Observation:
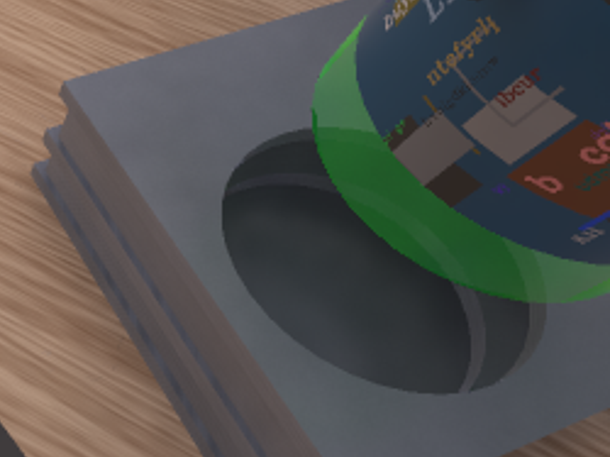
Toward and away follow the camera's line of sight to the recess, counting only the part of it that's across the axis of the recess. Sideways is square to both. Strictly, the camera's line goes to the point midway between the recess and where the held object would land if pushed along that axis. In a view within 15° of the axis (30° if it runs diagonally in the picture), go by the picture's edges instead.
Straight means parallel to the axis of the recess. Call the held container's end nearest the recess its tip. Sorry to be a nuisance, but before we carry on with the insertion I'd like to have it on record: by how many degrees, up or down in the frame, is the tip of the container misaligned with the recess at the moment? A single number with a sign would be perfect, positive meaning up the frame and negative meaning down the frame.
+3.3°
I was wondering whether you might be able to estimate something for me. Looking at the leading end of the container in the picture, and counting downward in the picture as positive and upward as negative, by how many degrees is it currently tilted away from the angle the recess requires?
-3.3°
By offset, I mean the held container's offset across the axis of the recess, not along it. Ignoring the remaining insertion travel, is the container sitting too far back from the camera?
Yes.
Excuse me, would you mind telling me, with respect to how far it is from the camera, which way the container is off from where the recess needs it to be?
Too far from the camera
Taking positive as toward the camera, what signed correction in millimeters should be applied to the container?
+3.7 mm
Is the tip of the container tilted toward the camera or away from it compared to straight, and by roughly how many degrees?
Away from the camera, 4.3°
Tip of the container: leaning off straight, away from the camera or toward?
Away
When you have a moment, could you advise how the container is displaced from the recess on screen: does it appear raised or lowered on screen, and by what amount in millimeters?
Raised, 0.9 mm
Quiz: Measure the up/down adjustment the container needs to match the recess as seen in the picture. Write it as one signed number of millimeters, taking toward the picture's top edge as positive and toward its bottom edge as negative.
-0.9 mm
